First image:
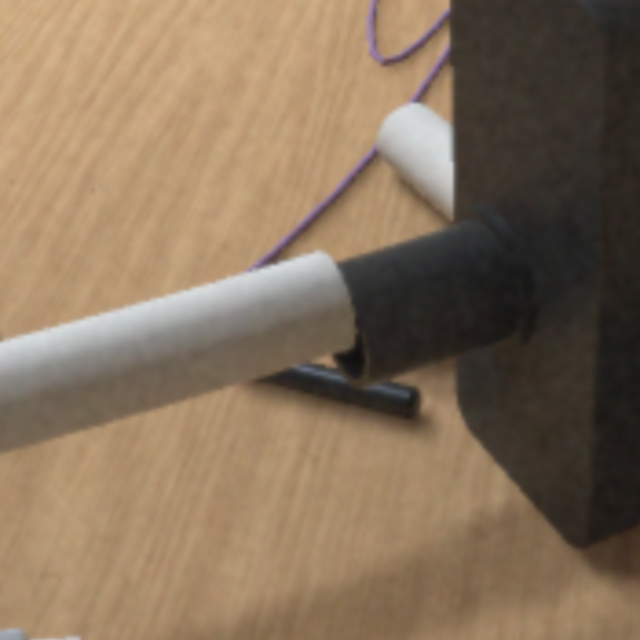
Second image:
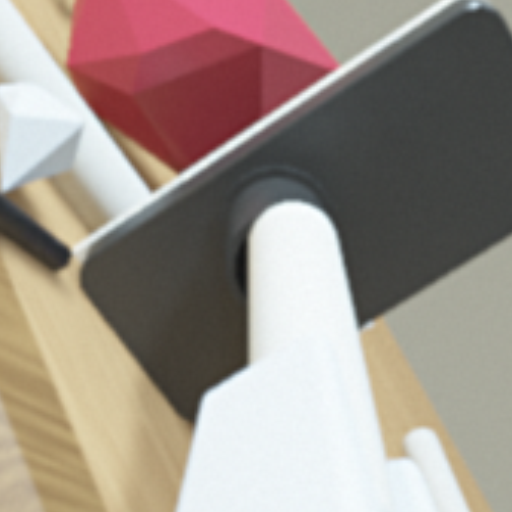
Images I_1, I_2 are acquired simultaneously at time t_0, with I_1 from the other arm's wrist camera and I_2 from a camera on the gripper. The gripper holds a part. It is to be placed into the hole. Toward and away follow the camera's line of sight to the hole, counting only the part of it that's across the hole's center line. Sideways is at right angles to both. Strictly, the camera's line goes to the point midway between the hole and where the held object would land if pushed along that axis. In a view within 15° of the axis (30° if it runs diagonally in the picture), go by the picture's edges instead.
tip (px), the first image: [333, 300]
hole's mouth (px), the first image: [341, 328]
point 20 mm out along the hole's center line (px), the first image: [228, 363]
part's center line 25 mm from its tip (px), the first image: [191, 343]
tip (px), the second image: [293, 247]
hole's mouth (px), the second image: [280, 267]
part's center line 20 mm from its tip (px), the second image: [296, 279]
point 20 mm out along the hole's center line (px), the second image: [282, 302]
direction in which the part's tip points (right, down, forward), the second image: [-0.07, -0.45, 0.89]
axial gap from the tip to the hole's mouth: 0.01 cm
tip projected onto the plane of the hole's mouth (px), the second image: [293, 246]
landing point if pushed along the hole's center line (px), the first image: [334, 300]

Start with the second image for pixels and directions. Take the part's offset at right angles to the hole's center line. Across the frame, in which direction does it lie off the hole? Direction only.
right

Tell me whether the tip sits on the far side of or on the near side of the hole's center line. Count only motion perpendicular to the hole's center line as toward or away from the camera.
near side

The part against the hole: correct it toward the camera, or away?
away
